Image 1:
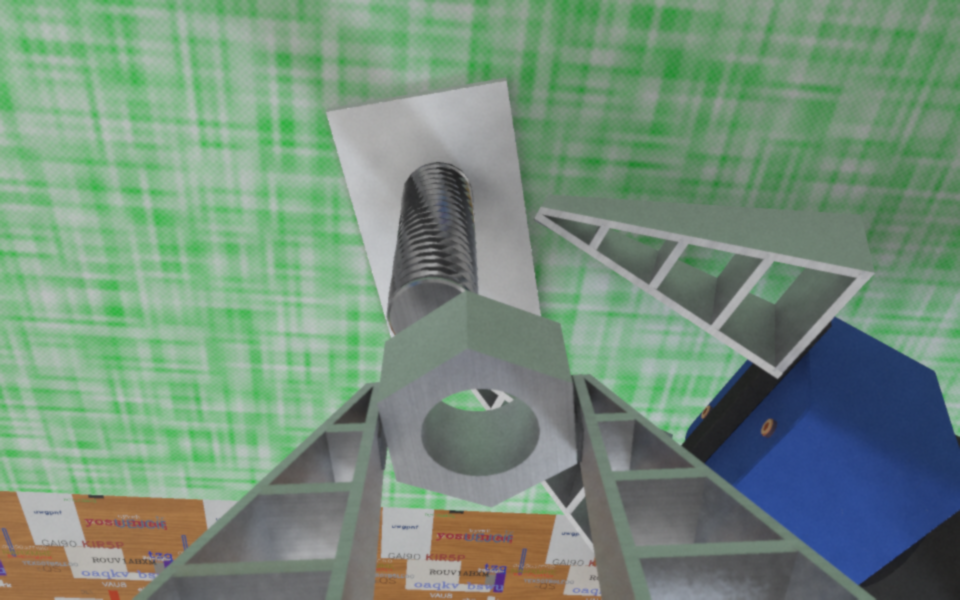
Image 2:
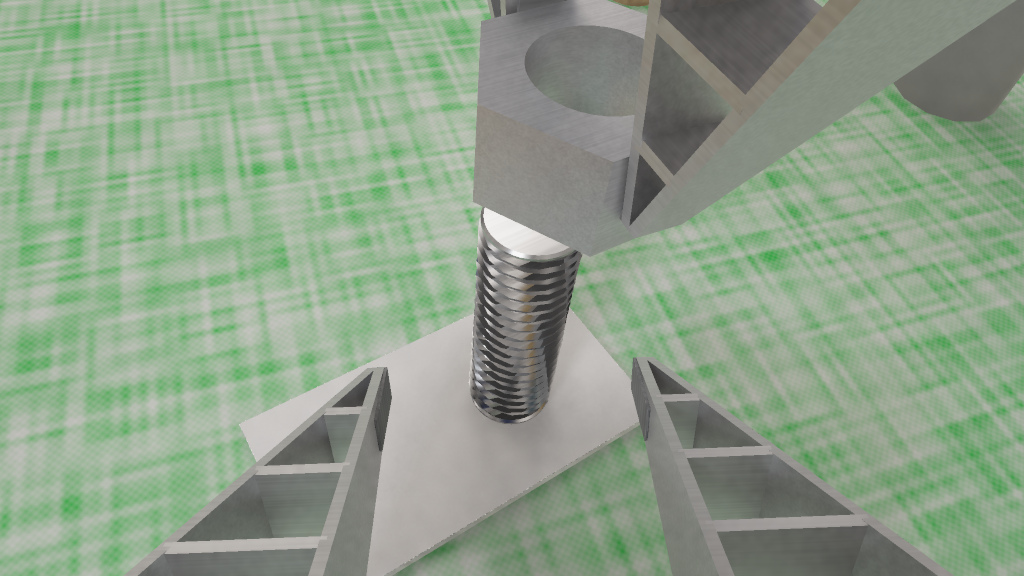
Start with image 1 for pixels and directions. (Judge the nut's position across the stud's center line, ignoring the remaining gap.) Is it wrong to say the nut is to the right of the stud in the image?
No

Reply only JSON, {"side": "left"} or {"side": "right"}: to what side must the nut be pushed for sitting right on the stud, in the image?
{"side": "left"}

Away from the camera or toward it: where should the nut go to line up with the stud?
Away from it

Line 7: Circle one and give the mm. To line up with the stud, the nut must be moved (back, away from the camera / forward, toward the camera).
Back, away from the camera, 1.9 mm
